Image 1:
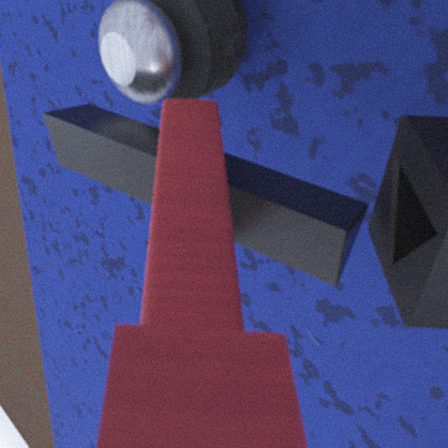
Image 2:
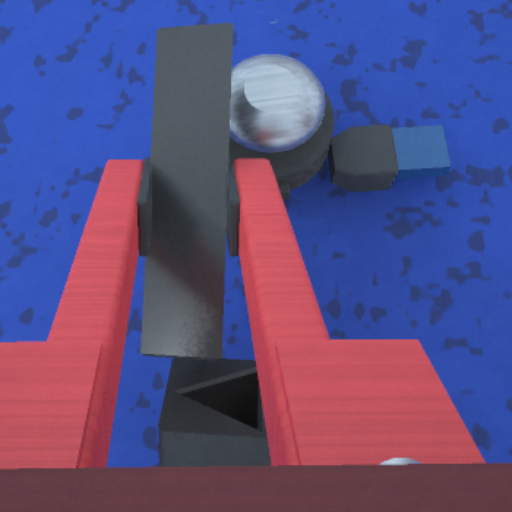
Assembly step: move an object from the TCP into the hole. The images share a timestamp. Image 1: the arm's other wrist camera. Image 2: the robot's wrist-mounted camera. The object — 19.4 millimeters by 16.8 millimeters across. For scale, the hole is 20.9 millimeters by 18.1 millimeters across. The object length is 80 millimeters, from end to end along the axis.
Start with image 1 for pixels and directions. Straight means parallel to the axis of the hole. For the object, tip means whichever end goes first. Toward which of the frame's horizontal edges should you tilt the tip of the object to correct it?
Toward the top edge

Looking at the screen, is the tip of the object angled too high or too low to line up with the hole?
Too low

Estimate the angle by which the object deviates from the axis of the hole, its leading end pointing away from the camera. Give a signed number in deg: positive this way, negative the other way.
-24

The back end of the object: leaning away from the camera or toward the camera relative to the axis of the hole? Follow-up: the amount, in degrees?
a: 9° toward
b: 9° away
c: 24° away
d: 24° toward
c

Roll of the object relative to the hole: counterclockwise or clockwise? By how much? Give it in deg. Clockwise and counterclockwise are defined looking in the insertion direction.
Counterclockwise, 18°

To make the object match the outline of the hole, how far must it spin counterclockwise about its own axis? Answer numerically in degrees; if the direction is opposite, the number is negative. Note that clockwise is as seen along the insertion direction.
-18

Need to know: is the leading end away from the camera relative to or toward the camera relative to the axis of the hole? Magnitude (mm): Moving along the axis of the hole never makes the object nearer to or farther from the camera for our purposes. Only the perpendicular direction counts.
Away, 10.6 mm

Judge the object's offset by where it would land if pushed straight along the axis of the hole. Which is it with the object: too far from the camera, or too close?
Too far from the camera, 10.6 mm.
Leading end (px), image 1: (352, 241)
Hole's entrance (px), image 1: (404, 218)
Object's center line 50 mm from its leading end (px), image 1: (152, 162)
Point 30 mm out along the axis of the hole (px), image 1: (244, 210)
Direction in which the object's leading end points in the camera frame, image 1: [0.83, 0.30, -0.47]
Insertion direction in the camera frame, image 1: [1.00, 0.04, -0.05]
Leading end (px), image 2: (187, 356)
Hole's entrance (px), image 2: (232, 394)
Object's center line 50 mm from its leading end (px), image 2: (196, 148)
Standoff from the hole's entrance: 6.4 mm
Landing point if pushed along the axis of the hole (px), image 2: (187, 379)
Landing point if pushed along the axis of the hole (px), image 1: (383, 242)

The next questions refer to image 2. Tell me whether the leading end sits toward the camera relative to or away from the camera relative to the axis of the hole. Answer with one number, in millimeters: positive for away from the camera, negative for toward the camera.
5.3

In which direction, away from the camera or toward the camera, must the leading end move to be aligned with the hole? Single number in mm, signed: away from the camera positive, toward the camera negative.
-5.3
